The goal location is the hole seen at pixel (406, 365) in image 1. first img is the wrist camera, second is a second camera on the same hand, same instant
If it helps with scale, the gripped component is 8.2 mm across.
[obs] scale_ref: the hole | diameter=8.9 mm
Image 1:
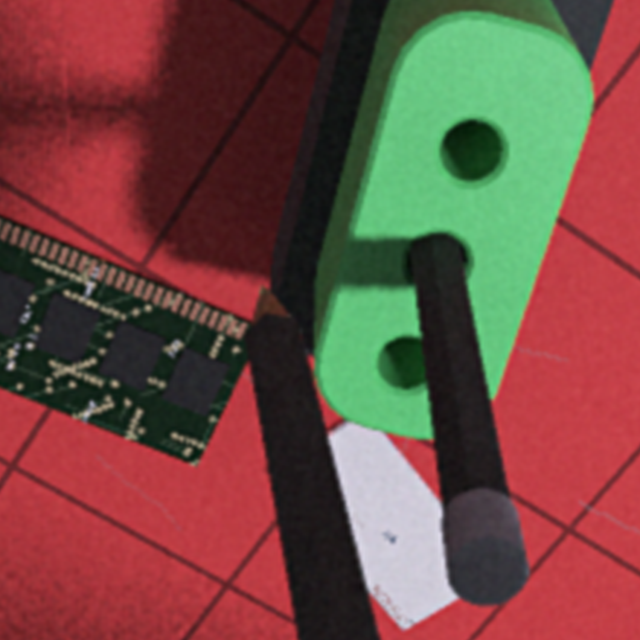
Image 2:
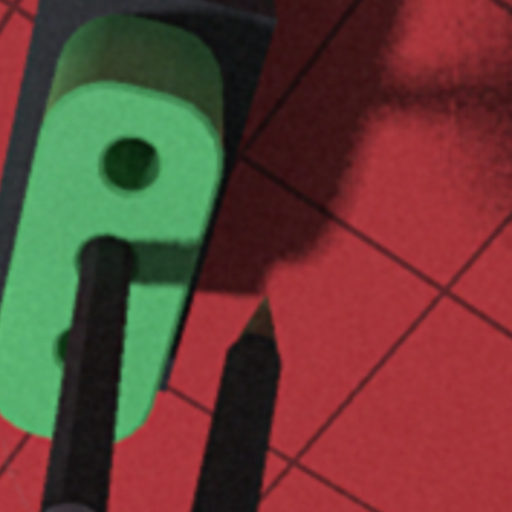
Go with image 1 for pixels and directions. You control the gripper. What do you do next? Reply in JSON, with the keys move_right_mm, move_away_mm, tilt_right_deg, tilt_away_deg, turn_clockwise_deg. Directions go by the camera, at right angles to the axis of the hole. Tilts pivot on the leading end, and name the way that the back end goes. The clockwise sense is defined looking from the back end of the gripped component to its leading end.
{"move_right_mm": 20.5, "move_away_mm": 17.1, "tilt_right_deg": -7, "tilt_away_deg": 0, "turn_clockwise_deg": 0}
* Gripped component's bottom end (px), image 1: [263, 288]
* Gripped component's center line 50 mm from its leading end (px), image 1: [300, 457]
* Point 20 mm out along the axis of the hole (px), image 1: [412, 426]
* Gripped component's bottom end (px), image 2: [266, 298]
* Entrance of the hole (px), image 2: [132, 166]
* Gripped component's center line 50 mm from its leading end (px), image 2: [230, 480]
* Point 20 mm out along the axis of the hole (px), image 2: [125, 220]
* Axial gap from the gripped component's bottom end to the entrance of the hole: 1.08 cm
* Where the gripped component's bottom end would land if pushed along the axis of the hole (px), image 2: [264, 267]
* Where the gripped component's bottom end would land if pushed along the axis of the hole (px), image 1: [266, 259]
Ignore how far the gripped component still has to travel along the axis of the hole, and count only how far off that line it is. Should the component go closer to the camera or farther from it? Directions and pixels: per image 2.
Closer
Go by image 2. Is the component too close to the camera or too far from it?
Too far
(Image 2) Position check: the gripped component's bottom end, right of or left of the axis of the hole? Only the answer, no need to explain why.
Right
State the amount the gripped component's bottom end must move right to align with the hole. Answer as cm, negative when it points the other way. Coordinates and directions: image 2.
-2.08
